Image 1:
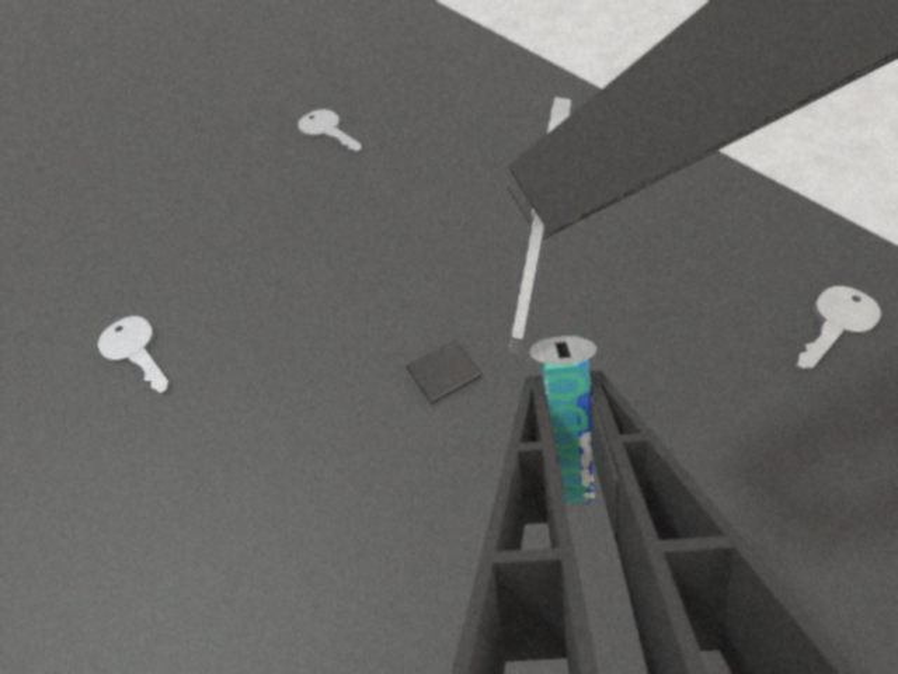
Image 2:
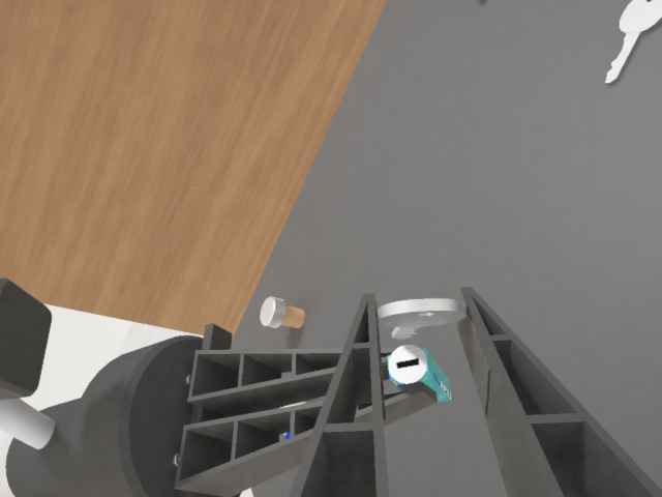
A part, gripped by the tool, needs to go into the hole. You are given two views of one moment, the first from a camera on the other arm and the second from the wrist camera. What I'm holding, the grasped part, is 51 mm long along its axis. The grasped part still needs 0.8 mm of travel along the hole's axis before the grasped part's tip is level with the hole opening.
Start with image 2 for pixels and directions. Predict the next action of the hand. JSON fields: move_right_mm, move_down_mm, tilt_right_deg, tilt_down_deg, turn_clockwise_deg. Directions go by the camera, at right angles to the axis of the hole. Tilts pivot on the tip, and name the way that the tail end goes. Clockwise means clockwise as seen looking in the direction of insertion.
{"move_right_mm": 0.8, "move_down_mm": 9.9, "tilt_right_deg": -23, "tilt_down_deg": -16, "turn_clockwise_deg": -3}
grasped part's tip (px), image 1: (514, 352)
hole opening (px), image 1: (562, 350)
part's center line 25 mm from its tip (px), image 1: (536, 231)
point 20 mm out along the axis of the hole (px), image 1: (557, 256)
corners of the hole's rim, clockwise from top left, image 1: (554, 342), (566, 341), (571, 357), (559, 359)
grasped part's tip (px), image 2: (402, 336)
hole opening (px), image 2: (407, 363)
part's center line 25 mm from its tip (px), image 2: (412, 323)
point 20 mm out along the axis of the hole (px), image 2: (388, 342)
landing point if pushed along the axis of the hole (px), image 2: (402, 337)
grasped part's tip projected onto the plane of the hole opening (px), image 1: (514, 355)
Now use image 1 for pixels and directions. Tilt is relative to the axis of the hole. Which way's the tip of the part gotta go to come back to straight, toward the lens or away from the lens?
Away
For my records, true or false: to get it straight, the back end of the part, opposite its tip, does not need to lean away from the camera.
True
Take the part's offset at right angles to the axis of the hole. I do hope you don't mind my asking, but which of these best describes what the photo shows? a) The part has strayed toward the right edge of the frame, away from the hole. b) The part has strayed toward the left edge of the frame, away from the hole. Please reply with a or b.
b
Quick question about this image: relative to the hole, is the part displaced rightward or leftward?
It's displaced leftward.
